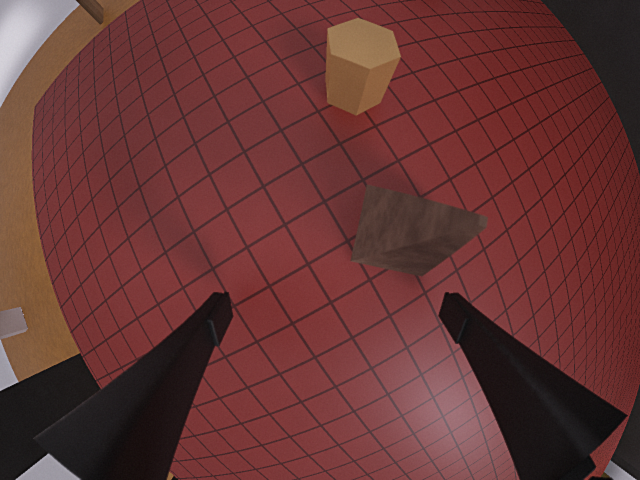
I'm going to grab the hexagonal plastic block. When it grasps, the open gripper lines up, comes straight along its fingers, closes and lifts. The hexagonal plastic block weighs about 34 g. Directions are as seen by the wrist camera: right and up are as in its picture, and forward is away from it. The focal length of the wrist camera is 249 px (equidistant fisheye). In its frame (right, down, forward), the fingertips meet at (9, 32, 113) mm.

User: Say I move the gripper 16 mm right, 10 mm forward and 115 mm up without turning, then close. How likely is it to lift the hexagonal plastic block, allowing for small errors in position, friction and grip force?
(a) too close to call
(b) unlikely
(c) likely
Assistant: c
